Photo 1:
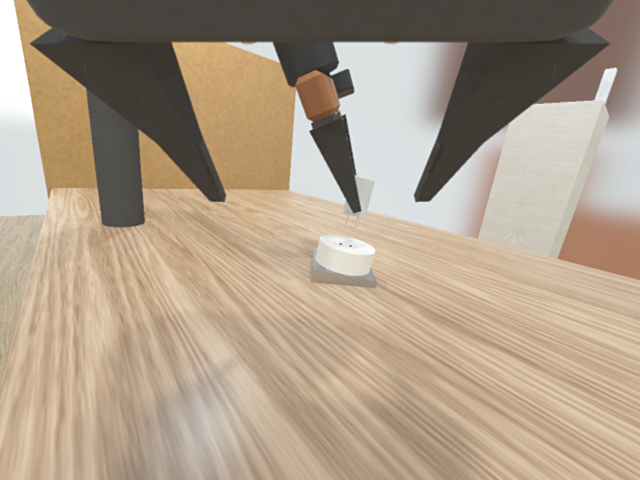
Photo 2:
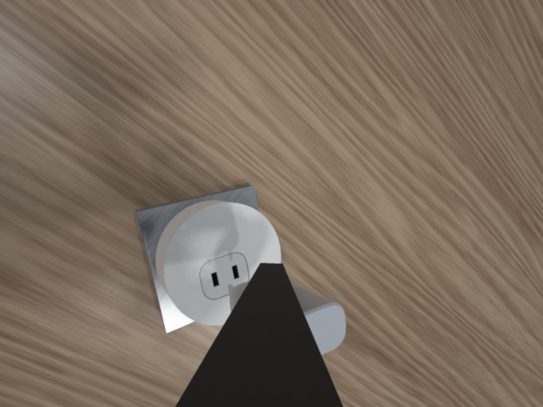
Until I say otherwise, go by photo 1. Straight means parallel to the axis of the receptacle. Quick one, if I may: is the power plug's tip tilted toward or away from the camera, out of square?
Toward
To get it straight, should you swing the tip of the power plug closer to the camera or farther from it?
farther
